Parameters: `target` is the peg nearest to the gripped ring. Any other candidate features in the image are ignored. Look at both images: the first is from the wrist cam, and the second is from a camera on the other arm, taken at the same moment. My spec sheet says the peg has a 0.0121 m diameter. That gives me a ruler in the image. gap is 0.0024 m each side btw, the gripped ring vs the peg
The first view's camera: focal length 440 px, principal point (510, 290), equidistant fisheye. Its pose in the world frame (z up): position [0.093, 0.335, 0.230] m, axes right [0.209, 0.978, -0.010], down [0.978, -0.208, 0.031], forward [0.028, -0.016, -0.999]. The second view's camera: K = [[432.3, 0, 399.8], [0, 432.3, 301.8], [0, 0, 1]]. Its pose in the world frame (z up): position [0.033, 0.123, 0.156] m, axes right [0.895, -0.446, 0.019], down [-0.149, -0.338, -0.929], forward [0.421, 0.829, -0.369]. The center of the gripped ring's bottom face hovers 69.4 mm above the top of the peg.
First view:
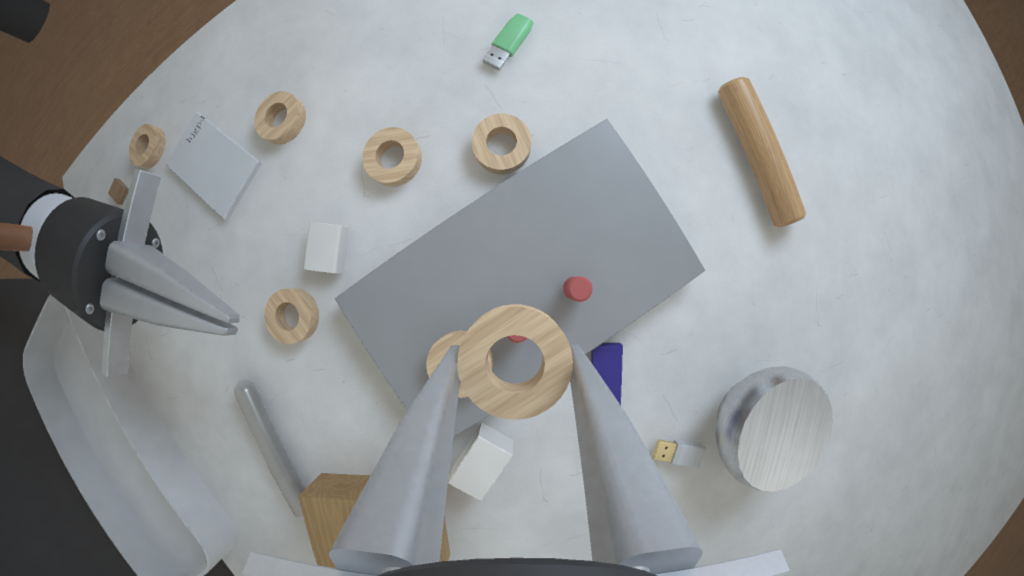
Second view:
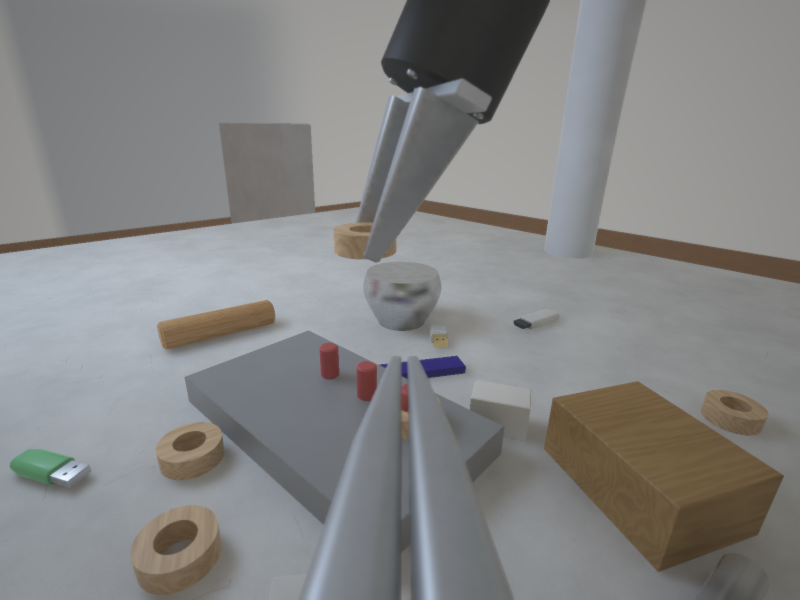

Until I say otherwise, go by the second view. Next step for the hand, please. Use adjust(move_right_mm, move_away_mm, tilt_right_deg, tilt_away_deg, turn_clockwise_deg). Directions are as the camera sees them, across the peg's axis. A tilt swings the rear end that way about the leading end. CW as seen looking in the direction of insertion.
adjust(-0.1, 1.2, 0, 0, 0)

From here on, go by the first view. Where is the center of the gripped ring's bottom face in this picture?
(515, 357)

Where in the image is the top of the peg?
(517, 330)

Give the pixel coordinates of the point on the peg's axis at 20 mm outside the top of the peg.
(518, 336)

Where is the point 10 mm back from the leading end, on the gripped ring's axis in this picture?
(514, 363)

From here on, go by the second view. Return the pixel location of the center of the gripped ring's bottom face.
(365, 251)

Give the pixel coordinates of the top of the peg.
(366, 365)

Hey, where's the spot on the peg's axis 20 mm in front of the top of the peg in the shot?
(366, 334)

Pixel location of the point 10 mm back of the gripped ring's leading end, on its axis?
(365, 232)

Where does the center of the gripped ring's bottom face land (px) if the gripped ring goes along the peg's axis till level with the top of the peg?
(366, 366)

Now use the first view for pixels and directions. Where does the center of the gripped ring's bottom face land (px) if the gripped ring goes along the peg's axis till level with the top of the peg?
(515, 330)
